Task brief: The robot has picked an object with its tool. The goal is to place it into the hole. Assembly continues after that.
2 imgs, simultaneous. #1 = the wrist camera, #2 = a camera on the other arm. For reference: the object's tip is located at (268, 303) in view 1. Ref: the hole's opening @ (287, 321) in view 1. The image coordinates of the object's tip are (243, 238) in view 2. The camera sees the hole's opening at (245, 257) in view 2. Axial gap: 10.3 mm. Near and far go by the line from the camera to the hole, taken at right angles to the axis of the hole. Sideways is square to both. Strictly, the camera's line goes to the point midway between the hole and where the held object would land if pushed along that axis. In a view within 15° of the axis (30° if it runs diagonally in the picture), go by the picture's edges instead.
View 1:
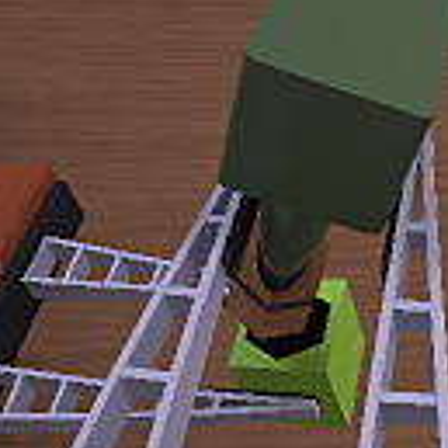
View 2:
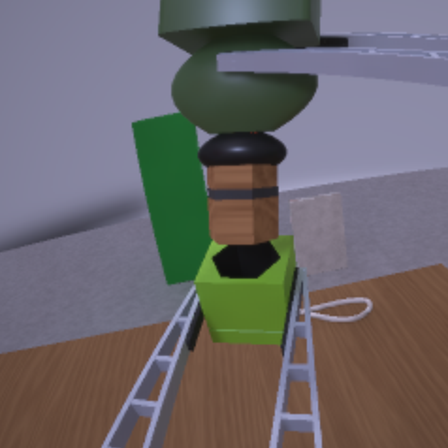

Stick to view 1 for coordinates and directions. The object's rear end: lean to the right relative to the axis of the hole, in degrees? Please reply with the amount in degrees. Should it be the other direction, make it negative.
21

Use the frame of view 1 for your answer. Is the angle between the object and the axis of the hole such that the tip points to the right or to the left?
Left

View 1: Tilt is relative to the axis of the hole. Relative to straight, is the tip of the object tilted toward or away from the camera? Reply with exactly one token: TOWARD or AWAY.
AWAY

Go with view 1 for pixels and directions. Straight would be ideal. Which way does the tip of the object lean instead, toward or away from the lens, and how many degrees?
Away from the lens, 14°

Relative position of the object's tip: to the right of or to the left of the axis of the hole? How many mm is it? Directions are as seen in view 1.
3.0 mm left

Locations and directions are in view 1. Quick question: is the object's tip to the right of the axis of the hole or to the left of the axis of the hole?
Left

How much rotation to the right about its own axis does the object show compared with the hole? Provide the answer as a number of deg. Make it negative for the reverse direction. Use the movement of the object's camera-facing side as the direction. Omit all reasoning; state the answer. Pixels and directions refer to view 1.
0

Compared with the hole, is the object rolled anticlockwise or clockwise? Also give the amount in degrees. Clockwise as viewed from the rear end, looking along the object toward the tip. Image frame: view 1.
0°

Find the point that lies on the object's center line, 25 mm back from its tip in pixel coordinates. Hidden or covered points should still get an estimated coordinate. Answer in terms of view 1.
(284, 250)

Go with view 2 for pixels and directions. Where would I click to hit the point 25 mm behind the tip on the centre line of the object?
(241, 166)

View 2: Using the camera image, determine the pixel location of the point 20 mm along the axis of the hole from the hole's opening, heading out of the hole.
(237, 211)

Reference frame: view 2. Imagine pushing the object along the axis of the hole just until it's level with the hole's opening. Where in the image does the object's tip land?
(248, 262)

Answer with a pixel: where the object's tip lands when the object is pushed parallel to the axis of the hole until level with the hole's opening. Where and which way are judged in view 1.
(278, 325)
